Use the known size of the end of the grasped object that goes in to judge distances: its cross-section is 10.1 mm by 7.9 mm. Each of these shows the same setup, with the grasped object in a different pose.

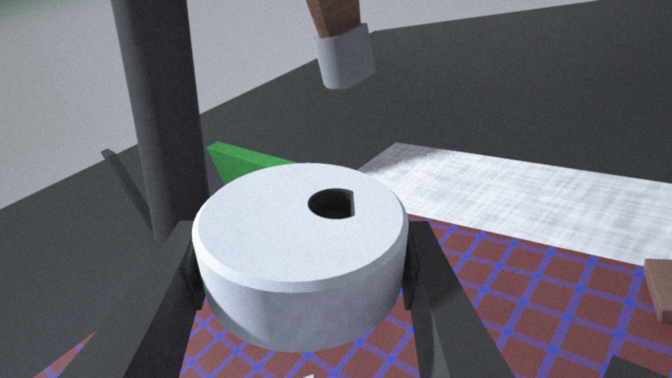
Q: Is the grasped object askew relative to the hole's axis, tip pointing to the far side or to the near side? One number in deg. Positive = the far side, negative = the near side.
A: -1
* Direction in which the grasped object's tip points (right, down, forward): [0.22, 0.84, 0.49]

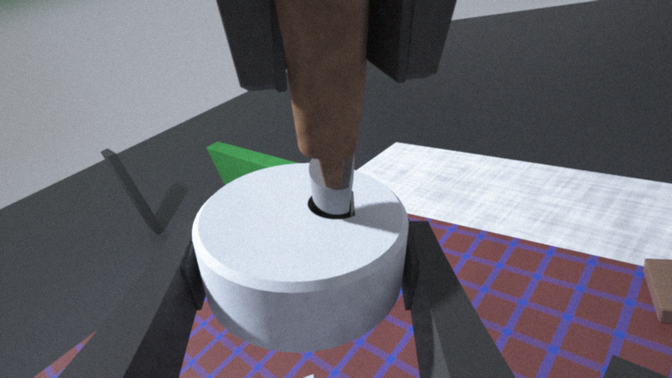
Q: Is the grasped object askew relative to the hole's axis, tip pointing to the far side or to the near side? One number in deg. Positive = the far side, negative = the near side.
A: 24
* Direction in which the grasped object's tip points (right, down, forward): [0.03, 0.57, 0.82]

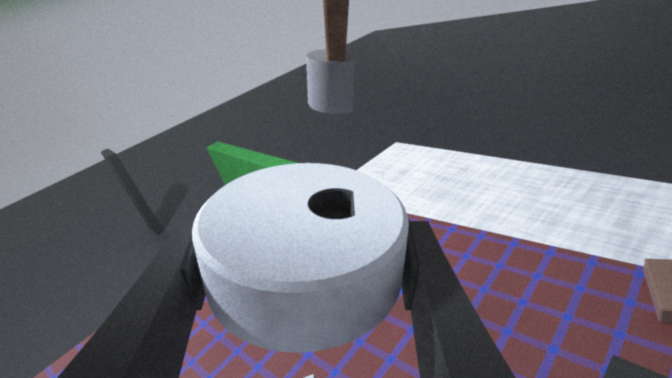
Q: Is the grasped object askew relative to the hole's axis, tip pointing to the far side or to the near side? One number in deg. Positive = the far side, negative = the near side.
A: 0
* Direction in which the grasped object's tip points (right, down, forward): [0.00, 0.85, 0.52]

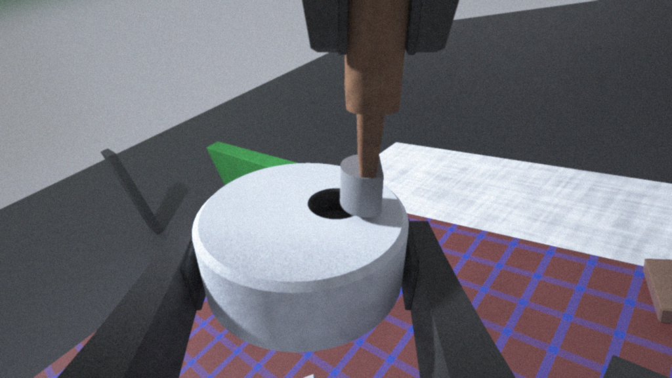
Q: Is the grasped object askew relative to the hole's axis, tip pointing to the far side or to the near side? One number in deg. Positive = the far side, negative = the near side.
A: 0
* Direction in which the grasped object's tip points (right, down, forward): [0.00, 0.85, 0.52]

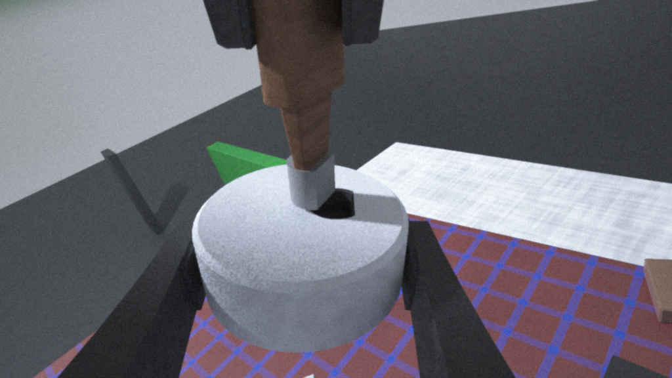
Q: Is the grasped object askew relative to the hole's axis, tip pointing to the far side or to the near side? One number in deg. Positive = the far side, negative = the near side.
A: -1
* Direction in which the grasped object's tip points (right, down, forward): [0.04, 0.86, 0.50]
